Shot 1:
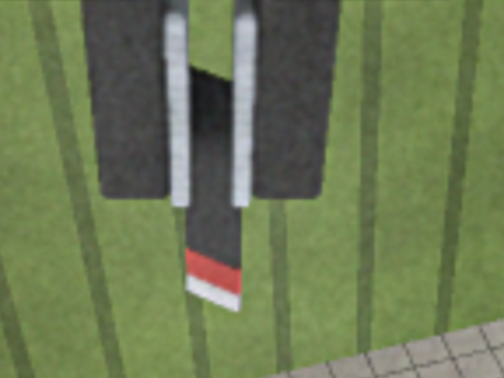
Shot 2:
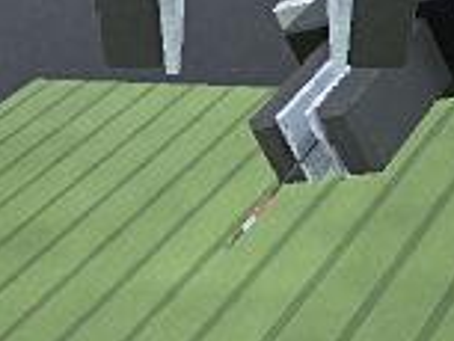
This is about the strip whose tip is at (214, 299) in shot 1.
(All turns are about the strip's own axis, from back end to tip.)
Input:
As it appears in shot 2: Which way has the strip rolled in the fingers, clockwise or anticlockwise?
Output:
Anticlockwise
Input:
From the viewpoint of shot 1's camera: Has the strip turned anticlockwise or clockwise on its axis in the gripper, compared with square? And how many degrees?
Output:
29 deg clockwise
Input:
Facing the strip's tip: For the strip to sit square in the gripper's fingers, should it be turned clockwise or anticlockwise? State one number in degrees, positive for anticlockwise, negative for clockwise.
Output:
-29
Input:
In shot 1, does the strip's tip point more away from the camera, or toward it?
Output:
Away
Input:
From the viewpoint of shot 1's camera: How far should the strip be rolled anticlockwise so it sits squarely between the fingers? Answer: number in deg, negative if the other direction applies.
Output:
29
